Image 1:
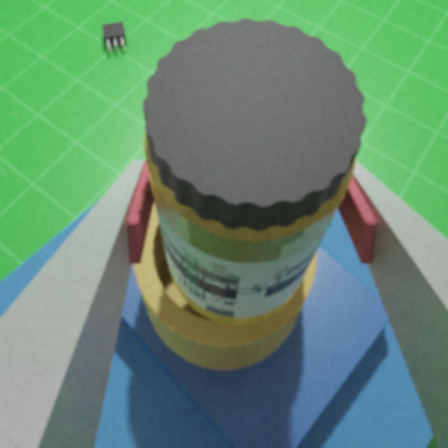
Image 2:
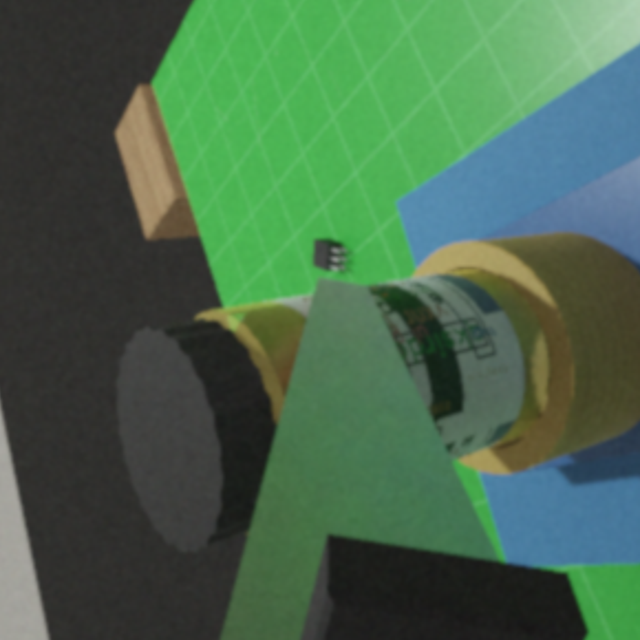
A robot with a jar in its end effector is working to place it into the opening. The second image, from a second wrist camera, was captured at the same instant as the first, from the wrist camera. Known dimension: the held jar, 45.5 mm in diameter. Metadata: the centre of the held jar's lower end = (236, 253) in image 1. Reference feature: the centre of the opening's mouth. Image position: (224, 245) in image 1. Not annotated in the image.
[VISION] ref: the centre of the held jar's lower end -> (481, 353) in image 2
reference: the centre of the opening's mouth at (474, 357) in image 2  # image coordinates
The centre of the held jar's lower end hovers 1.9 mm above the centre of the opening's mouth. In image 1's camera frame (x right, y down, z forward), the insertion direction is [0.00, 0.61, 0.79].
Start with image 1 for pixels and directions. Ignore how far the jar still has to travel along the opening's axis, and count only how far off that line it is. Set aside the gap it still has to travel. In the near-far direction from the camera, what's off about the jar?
It's too near the camera.
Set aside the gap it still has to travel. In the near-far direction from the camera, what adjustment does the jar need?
Move it farther from the camera.
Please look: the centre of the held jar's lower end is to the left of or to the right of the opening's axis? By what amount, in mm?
right, 4.0 mm
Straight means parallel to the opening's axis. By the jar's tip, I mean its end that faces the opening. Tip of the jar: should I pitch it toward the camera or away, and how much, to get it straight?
Toward, 2°
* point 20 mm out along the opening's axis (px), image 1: (225, 221)
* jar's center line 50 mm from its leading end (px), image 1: (243, 191)
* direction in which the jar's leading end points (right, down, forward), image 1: [0.00, 0.58, 0.82]
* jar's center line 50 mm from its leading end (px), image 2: (335, 393)
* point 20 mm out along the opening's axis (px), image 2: (419, 370)
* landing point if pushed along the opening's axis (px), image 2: (486, 352)
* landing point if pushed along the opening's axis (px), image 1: (235, 255)
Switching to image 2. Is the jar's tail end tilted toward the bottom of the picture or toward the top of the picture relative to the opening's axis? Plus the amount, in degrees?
down, 1°
